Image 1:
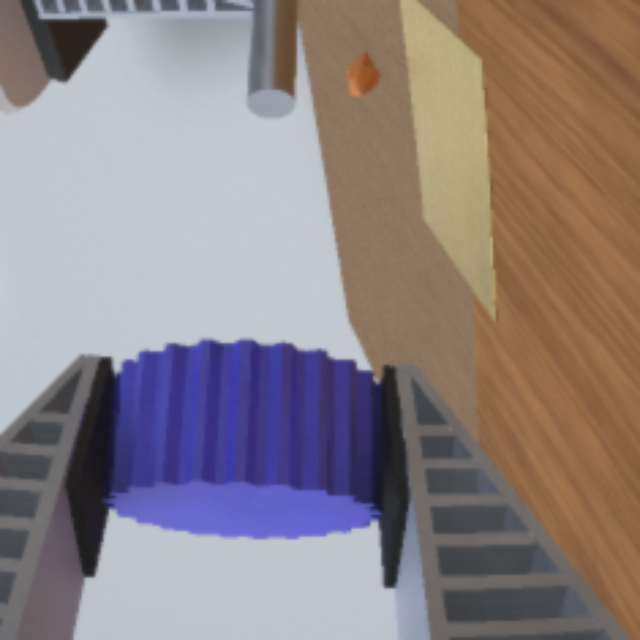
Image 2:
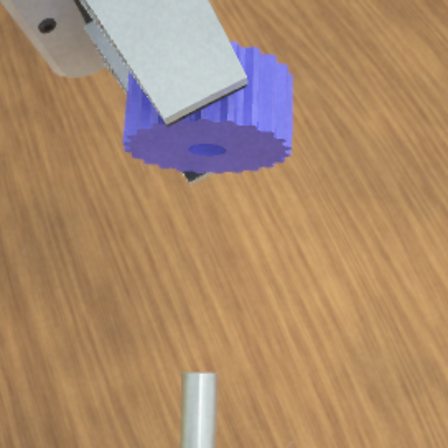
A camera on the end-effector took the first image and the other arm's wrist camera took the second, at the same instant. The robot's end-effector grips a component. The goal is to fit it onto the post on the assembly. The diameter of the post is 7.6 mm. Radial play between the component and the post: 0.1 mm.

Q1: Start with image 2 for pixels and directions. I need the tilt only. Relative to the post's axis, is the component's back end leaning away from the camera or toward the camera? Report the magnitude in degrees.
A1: Toward, 0.2°
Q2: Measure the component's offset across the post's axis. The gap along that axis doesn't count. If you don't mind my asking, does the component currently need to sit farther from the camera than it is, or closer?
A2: farther
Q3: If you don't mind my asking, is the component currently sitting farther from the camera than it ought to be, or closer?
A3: closer
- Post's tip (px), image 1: (270, 104)
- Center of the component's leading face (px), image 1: (248, 389)
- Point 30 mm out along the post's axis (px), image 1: (262, 279)
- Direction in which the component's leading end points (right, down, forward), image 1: [0.03, -0.86, 0.51]
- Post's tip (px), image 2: (199, 372)
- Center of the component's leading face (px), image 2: (207, 150)
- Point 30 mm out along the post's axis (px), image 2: (204, 225)
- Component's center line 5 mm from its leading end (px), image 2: (208, 127)
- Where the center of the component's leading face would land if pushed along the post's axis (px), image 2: (200, 373)
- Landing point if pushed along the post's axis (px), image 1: (262, 104)
